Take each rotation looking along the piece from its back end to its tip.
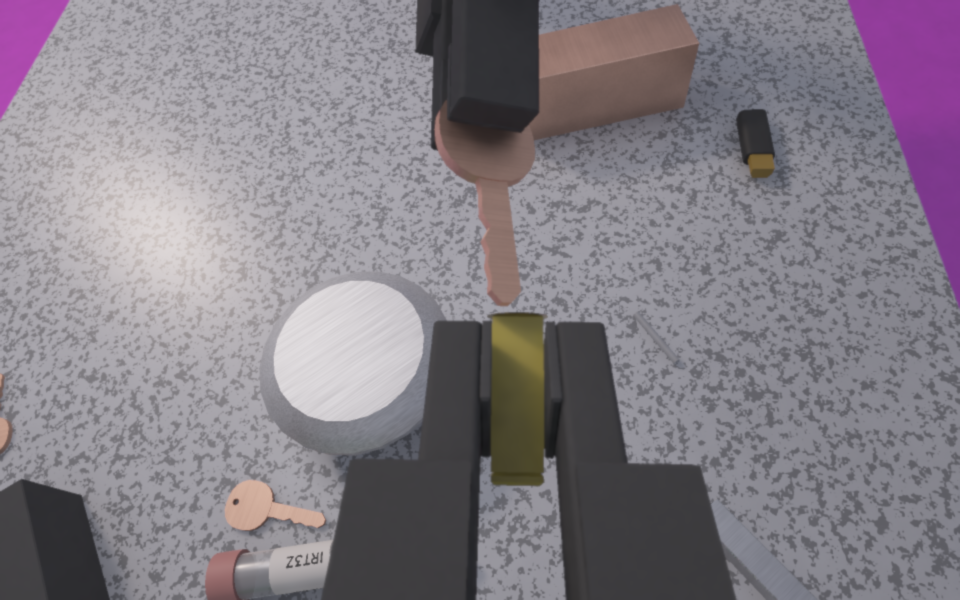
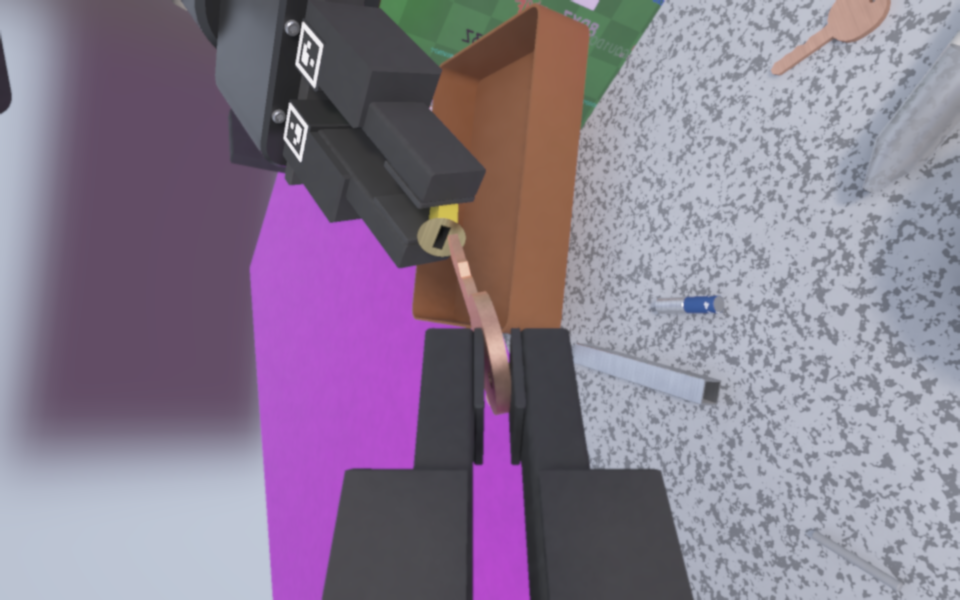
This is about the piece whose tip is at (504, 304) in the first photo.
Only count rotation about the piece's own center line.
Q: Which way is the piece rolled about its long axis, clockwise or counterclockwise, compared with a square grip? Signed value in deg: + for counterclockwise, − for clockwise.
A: 4
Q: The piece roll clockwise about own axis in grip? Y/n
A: No
